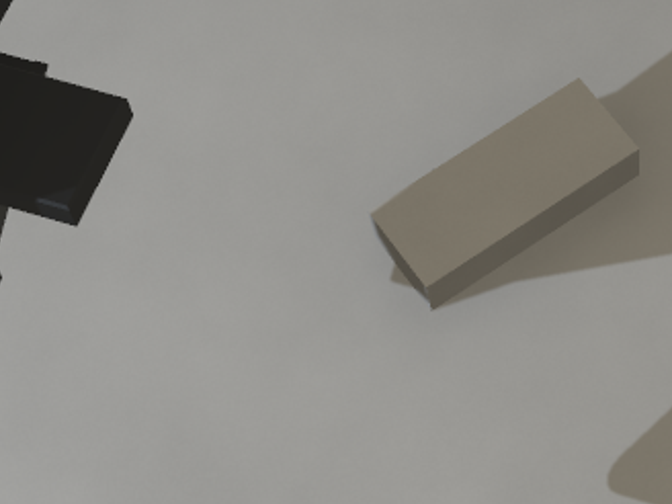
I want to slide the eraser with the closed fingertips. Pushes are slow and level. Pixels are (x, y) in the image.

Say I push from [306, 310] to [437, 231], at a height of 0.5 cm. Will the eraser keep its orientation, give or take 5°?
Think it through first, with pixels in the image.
In the image, it goes mostly right.
The center of mass is at [506, 192].
The push's line passes through the center of mass.
Pushing right, through the center of mass, slides it with almost no turn.
Answer: Yes.
